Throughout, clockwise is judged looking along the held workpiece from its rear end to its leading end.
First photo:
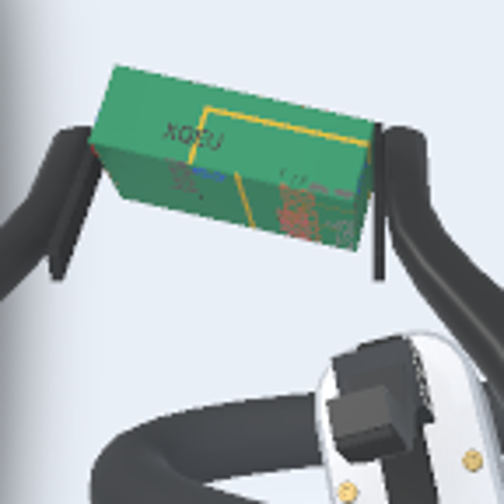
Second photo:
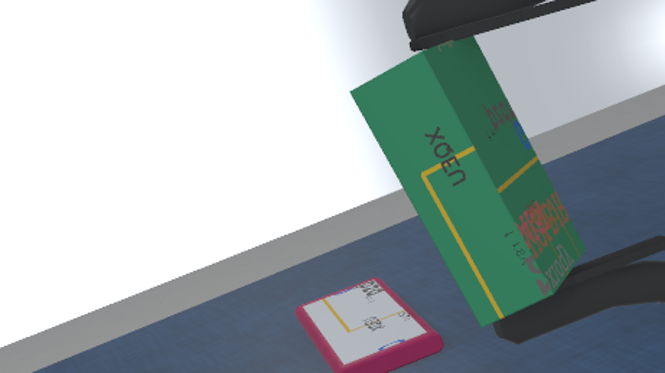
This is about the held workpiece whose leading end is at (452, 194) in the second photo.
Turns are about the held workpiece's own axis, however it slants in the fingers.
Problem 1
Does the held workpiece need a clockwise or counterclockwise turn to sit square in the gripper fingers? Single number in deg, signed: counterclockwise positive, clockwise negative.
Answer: 13
